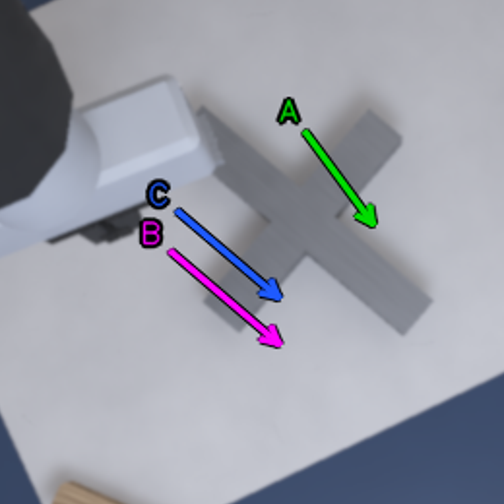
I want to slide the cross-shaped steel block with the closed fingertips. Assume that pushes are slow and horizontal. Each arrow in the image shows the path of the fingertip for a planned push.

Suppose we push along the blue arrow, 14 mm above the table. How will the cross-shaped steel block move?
It slides, and turns counterclockwise by about 25° (seen from above).
